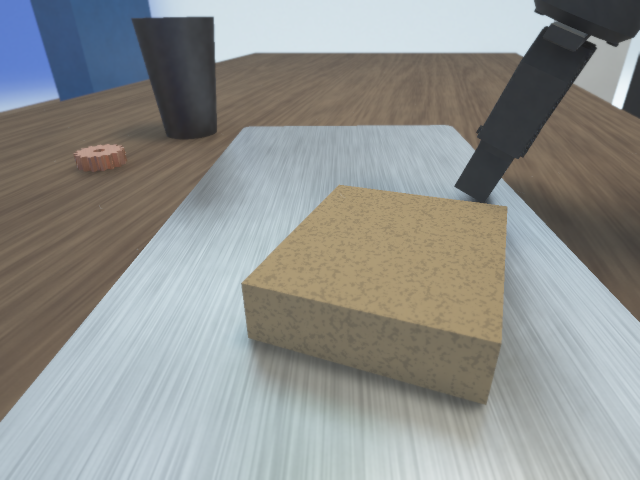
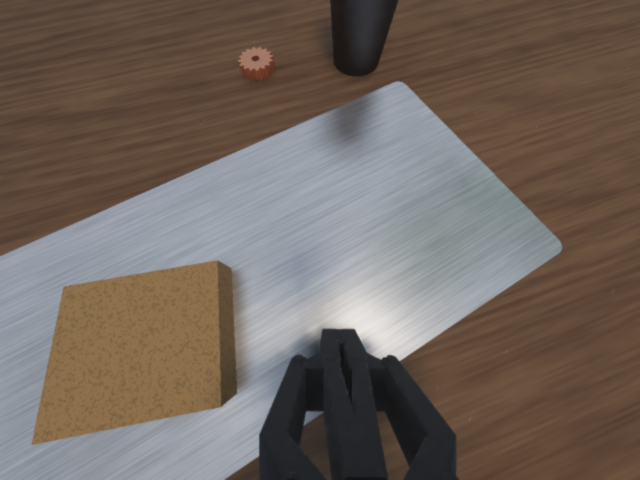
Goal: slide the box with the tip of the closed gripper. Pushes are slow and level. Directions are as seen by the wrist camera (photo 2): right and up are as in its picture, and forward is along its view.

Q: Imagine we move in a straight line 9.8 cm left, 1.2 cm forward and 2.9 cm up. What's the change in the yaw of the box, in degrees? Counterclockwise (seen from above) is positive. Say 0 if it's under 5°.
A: 13

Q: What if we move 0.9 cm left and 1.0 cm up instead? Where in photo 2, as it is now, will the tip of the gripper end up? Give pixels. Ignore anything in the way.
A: (325, 328)

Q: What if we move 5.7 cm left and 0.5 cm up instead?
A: (250, 336)
